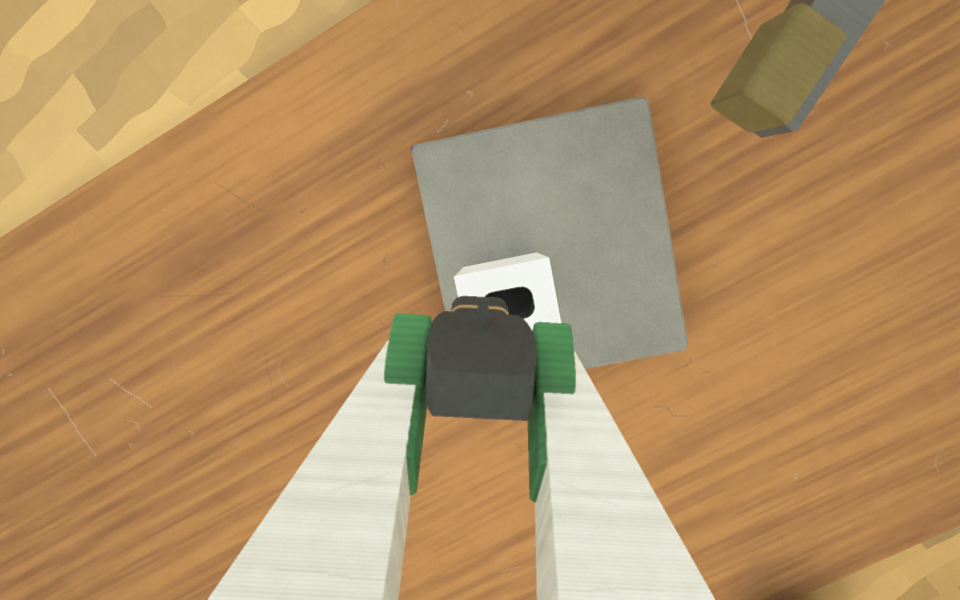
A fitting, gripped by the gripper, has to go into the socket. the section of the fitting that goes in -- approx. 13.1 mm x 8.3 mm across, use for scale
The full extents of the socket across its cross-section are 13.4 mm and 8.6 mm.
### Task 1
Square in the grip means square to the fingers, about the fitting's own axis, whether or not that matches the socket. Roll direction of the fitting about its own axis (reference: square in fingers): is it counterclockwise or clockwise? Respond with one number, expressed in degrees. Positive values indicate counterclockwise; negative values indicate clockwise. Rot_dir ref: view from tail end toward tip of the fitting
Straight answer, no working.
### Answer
0.0

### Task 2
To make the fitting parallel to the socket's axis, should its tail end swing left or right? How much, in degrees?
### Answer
Left, 2.1°

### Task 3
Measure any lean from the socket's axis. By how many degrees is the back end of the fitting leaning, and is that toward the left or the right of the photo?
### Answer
2.1°, toward the right.

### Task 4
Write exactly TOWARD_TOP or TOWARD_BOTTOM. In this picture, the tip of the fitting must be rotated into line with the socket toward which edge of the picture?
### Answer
TOWARD_BOTTOM

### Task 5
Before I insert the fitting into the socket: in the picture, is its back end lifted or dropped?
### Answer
Dropped

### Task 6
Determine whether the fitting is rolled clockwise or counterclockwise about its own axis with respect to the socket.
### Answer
Clockwise

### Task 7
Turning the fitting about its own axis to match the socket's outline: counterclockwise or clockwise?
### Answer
Counterclockwise

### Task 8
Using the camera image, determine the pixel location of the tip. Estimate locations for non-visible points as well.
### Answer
[479, 312]

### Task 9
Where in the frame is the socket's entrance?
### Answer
[508, 305]

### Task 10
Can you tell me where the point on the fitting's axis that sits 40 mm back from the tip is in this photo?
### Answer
[480, 383]

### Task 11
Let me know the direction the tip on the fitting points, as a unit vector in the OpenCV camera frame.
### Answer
[-0.01, -0.27, 0.96]

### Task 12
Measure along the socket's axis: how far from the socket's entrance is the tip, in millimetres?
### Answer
Can't tell exactly when looking along the axis: about 11 to 26 mm. A side view would settle it.

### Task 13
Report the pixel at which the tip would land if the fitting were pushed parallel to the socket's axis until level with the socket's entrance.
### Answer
[480, 304]
